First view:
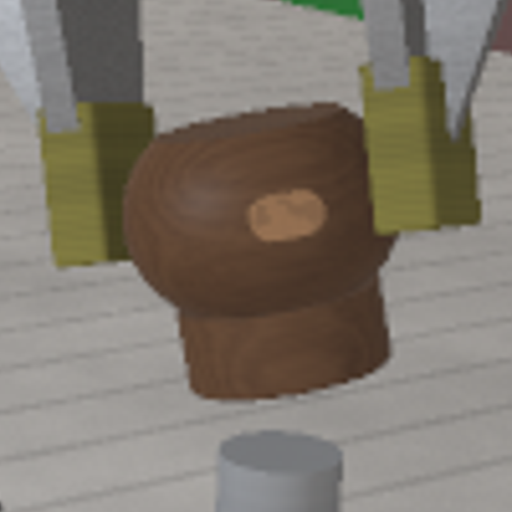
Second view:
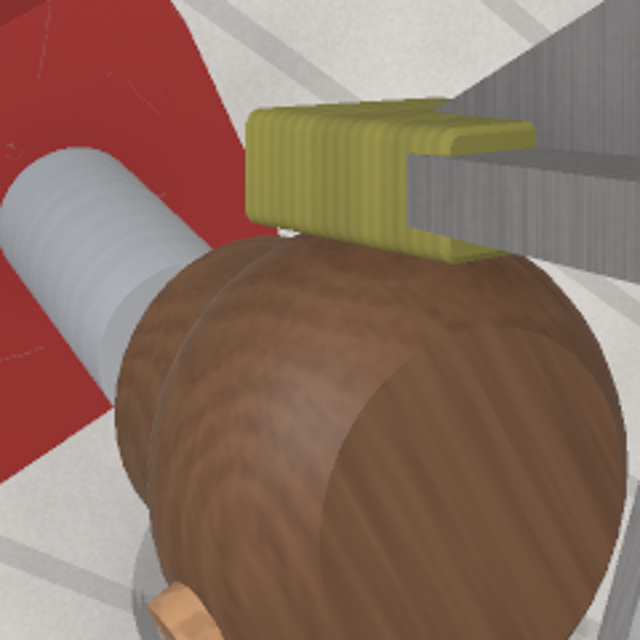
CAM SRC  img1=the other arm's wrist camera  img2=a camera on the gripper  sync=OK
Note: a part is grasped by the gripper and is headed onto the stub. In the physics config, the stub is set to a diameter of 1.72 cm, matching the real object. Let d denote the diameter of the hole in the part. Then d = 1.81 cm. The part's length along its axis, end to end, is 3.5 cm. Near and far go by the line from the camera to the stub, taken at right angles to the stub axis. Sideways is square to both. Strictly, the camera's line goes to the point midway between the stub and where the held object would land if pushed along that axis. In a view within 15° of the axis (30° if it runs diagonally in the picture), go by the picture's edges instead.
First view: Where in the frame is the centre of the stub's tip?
(281, 451)
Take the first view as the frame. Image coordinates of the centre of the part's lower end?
(290, 371)
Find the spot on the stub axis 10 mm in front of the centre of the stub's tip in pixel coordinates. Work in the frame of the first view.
(285, 382)
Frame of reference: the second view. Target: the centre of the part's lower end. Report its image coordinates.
(259, 389)
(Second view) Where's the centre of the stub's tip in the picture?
(182, 344)
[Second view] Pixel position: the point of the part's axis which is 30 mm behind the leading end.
(443, 491)
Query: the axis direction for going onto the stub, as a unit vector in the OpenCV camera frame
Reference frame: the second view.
[-0.47, -0.23, 0.85]
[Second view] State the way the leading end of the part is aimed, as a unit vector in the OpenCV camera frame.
[-0.48, 0.00, 0.88]
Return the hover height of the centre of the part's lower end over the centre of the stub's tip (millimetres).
11 mm
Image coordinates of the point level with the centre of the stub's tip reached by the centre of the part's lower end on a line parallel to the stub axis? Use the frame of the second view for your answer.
(211, 338)
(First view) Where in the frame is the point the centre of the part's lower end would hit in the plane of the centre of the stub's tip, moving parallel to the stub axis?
(286, 444)
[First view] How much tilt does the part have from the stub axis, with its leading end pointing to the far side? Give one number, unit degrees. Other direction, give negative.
-4
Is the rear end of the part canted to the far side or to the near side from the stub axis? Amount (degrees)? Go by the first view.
far side, 4°
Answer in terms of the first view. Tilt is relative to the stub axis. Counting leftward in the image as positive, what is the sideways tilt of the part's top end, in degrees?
13°
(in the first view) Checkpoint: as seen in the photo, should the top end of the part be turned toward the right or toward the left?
right
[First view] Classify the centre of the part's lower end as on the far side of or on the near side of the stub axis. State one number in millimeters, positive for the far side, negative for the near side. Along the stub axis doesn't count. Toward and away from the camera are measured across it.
3
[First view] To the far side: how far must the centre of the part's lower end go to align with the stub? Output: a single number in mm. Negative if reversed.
-3
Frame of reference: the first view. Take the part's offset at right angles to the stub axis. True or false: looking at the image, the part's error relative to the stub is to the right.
True
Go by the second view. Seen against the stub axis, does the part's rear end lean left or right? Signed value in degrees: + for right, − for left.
9
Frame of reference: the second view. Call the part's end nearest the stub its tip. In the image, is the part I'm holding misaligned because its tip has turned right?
No
